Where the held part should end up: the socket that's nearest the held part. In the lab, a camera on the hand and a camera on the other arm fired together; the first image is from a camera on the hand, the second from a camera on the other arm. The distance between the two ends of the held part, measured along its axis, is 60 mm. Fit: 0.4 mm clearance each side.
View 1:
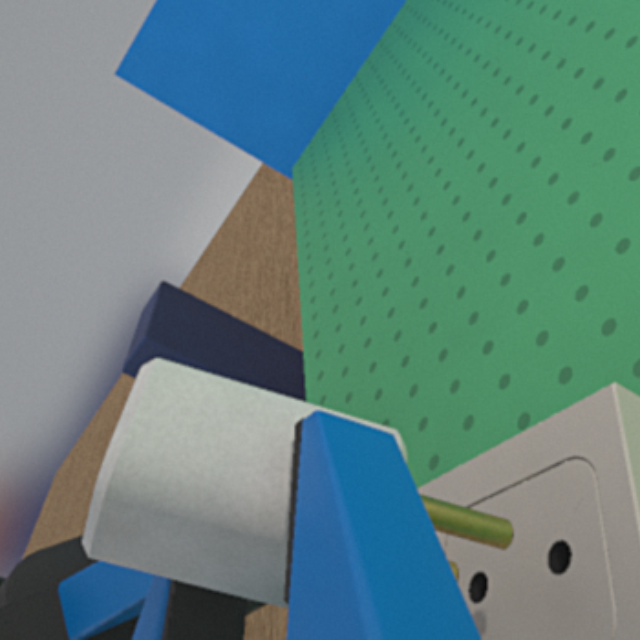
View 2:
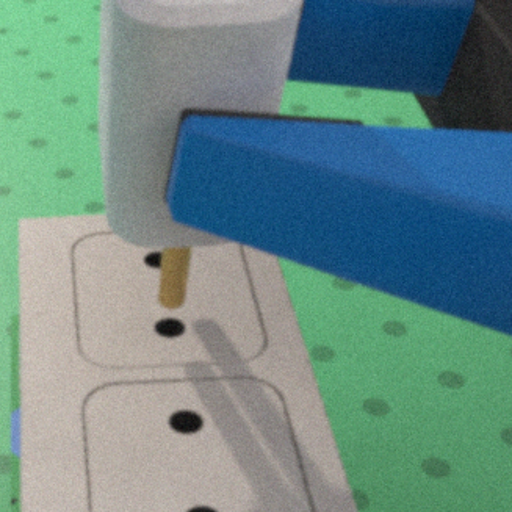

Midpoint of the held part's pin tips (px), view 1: (480, 557)
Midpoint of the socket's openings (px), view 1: (516, 573)
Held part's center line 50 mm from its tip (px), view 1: (180, 473)
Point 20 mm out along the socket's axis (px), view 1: (420, 529)
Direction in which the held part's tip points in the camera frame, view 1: [0.94, 0.32, 0.14]
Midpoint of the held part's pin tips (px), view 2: (165, 254)
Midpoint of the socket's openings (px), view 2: (163, 292)
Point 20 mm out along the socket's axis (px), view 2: (167, 192)
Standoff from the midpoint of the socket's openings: 7.9 mm
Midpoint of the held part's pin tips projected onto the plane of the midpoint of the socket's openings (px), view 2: (164, 292)
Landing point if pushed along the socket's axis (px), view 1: (516, 573)
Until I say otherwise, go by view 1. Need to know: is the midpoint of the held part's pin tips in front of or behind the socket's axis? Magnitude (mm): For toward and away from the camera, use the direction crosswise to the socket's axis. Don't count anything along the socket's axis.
0.0 mm
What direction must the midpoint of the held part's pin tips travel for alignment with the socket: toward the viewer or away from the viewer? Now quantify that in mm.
0.0 mm
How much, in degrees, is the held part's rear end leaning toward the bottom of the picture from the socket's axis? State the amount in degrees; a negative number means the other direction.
8
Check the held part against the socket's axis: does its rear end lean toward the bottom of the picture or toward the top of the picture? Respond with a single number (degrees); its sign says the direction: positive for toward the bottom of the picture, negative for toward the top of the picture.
8
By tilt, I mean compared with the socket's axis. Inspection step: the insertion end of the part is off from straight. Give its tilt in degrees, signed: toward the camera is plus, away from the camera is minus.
12°
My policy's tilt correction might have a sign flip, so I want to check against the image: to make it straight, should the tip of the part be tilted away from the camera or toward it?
The tip should be tilted away from the camera.
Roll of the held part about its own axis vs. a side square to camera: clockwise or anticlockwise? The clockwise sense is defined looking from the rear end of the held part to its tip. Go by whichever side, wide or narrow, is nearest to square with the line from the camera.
Anticlockwise
